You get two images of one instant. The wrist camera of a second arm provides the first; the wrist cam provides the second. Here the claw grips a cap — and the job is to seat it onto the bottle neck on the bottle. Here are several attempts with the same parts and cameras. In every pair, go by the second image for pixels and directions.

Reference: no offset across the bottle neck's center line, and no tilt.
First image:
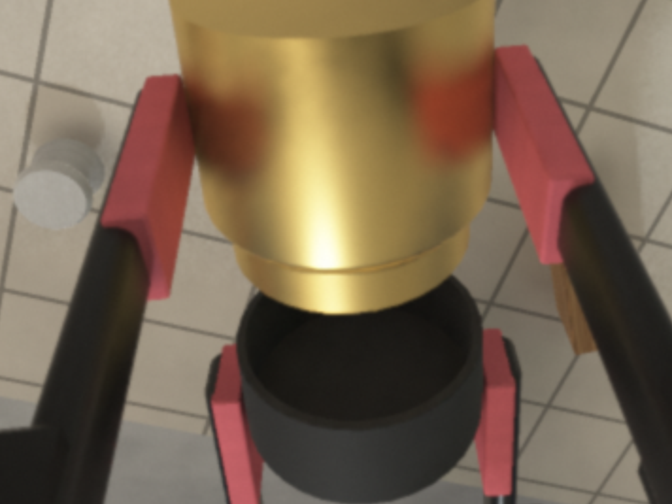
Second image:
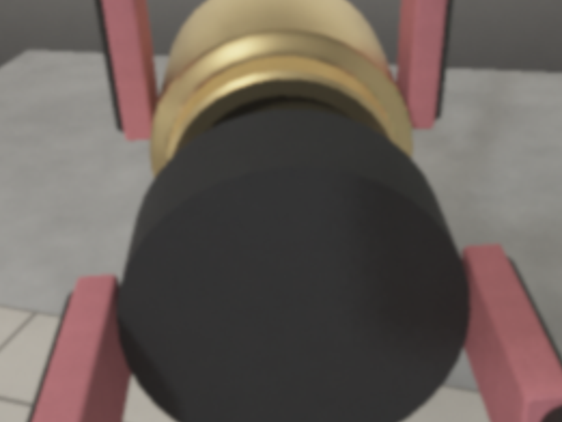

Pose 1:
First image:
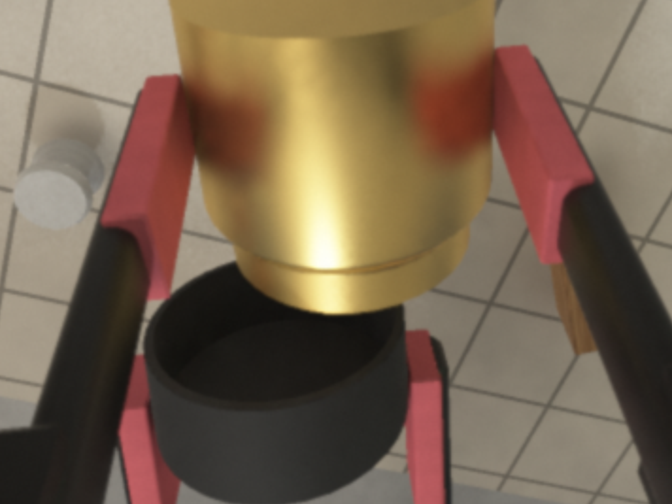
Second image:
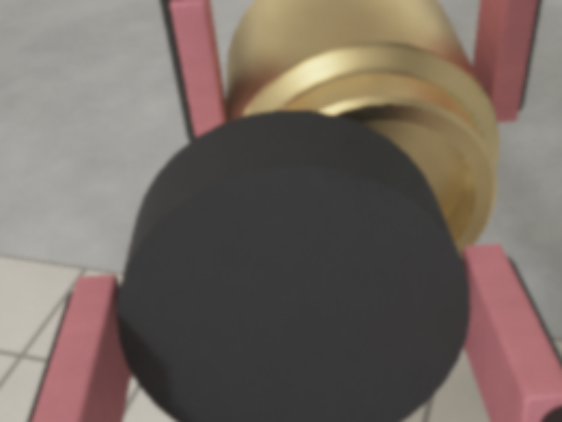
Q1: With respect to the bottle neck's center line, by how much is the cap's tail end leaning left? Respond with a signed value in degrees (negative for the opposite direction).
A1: 0
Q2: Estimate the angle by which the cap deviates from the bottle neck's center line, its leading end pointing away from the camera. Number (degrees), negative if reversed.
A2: 9
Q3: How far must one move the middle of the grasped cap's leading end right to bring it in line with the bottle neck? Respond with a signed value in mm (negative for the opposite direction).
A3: 17.1
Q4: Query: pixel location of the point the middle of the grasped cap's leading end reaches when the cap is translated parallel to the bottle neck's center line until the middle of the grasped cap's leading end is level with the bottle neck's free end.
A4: x=284, y=198

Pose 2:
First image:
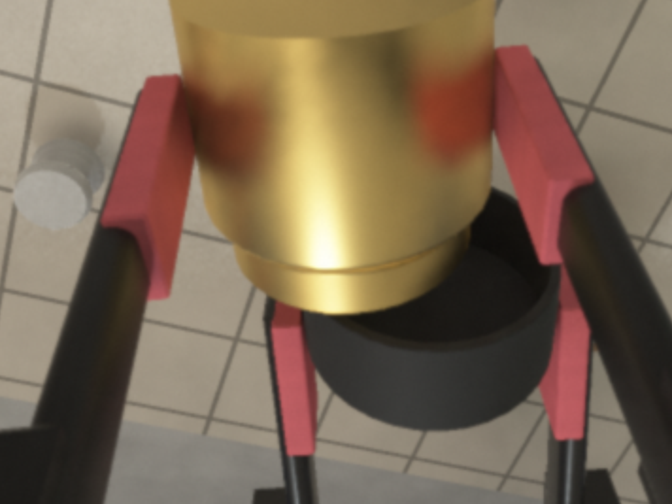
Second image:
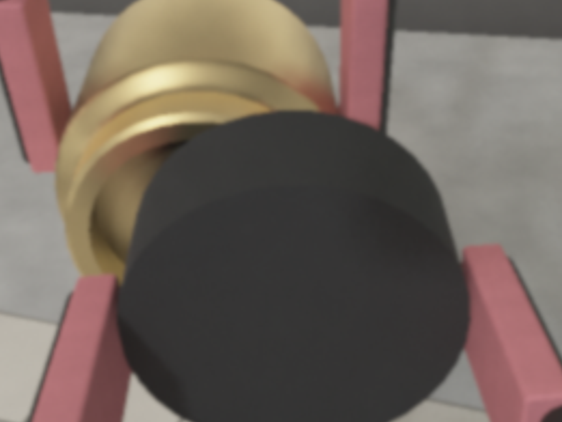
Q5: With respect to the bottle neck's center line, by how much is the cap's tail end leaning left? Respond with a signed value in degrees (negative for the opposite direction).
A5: 1
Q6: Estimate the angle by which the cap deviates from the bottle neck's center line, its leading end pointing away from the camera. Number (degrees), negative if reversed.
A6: -3
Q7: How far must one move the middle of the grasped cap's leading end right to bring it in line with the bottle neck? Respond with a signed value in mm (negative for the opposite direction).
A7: -16.0
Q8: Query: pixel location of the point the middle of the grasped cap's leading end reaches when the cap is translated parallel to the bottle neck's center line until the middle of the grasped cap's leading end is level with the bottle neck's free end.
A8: x=290, y=230

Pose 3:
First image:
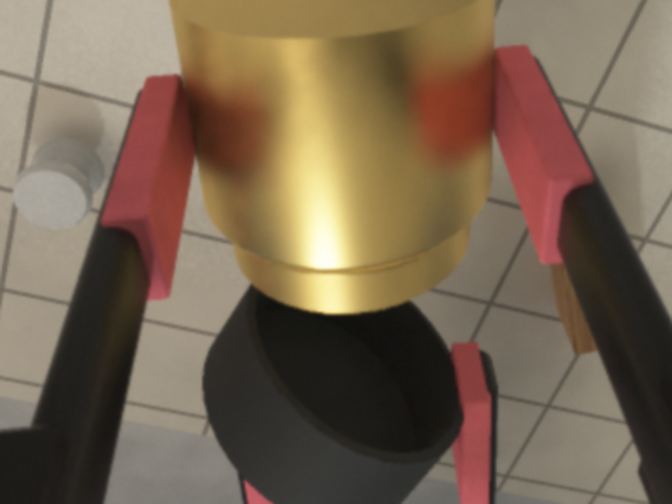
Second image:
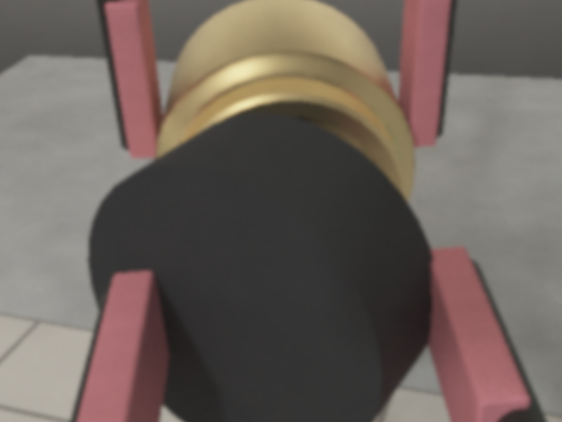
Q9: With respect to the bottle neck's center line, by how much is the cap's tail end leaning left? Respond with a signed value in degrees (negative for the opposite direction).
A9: 33
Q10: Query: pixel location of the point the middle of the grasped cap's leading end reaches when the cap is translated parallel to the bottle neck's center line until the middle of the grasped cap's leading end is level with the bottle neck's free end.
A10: x=287, y=190

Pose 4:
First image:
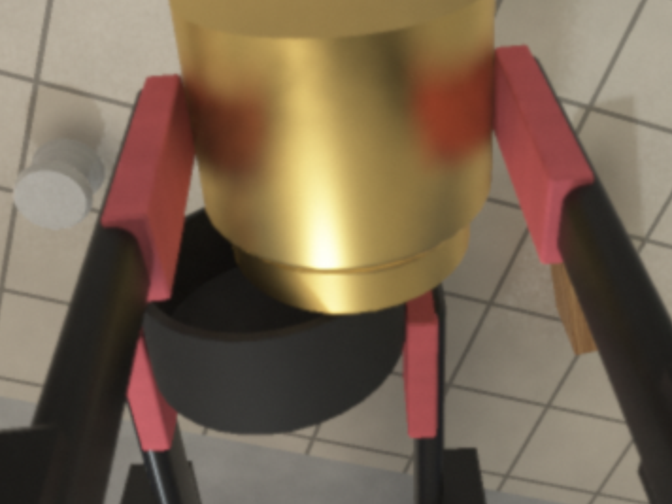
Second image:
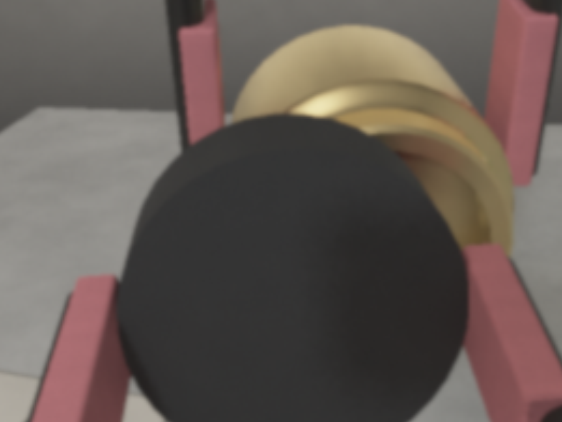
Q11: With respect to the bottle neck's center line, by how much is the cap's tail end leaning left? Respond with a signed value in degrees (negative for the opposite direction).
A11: -2
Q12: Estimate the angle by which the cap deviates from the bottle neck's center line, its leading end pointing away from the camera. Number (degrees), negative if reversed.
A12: 5
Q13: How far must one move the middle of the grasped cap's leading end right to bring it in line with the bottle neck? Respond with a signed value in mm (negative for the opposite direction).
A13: 17.4
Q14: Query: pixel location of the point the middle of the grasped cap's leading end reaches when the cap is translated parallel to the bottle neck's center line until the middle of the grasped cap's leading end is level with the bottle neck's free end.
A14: x=286, y=256
